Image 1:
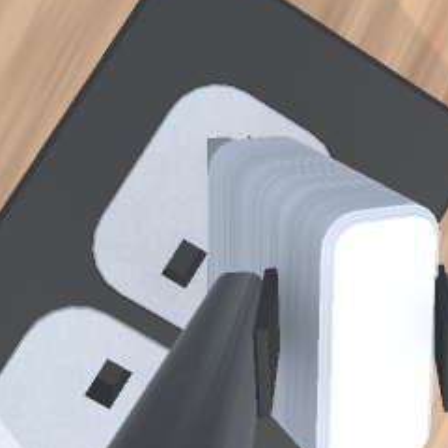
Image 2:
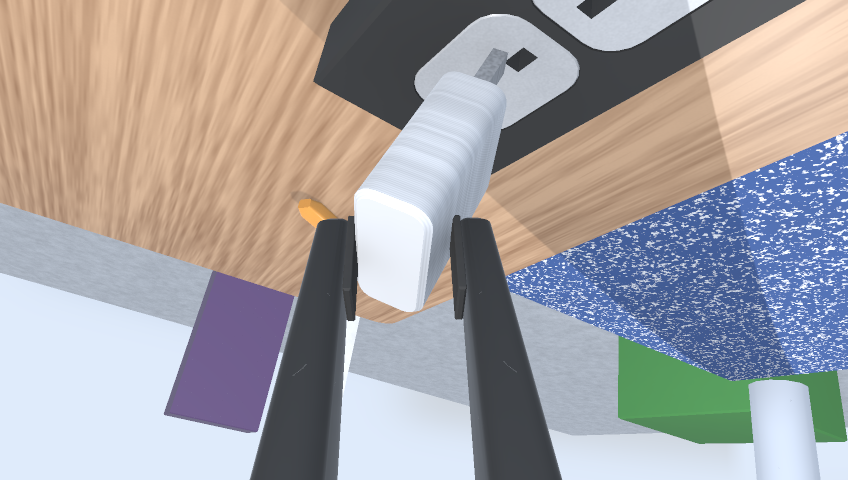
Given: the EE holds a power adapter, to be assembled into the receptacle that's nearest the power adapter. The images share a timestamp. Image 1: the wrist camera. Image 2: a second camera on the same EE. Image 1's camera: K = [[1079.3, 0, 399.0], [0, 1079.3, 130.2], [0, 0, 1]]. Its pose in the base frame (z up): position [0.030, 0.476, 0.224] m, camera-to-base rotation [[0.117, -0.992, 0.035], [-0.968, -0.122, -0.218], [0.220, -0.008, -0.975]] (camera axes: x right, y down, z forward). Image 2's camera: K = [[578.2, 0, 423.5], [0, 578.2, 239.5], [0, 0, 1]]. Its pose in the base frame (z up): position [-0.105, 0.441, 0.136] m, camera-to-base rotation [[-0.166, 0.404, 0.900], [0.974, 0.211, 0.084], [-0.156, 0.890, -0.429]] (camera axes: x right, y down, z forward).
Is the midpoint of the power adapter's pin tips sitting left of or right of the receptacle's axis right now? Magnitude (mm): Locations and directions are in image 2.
Right, 0.3 mm

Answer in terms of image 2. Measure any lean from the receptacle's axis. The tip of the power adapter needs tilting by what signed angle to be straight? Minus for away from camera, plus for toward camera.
+14°

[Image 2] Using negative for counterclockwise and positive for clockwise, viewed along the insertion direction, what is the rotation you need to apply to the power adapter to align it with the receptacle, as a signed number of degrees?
+35°

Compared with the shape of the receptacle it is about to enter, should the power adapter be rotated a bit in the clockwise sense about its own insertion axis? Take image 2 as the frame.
Yes

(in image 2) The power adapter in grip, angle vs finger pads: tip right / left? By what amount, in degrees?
Right, 26°

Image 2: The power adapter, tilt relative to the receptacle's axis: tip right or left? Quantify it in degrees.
Right, 16°
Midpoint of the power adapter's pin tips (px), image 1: [217, 214]
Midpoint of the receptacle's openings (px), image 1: [217, 211]
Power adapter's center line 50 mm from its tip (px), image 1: [339, 312]
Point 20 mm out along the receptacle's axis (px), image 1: [224, 219]
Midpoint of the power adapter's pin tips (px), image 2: [492, 94]
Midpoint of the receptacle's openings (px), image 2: [493, 80]
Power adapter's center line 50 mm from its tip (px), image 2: [414, 219]
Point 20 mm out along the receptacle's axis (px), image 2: [485, 139]
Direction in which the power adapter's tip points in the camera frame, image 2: [0.41, -0.70, 0.58]
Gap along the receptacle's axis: 5.1 mm
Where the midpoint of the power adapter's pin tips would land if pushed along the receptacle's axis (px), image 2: [494, 80]
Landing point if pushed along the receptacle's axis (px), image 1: [215, 212]
